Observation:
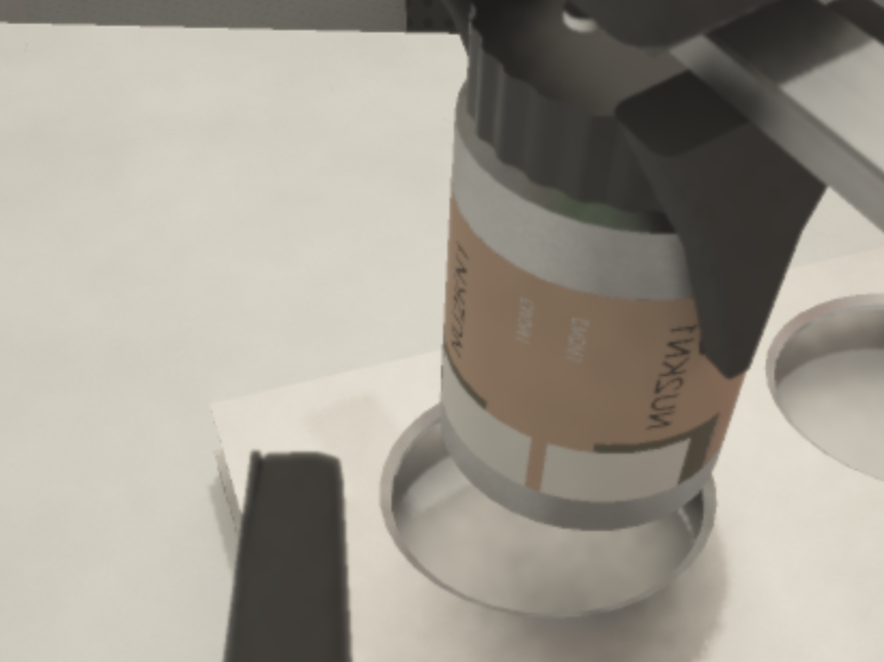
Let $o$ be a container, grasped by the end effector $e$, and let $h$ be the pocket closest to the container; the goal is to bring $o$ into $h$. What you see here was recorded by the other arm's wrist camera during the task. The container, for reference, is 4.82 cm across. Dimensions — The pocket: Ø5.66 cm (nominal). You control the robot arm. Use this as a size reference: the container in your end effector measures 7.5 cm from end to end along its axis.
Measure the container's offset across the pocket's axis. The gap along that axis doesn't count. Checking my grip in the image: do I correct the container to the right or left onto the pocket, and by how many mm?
Left, 5.0 mm

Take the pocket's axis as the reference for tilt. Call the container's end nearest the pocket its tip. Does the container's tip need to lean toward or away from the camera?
It needs to lean toward the camera.

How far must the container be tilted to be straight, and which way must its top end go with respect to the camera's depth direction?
4.8 degrees, top end away from the camera

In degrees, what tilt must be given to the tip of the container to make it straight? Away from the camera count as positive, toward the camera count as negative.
-4.8°

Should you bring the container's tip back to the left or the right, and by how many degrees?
The right, 4.4°
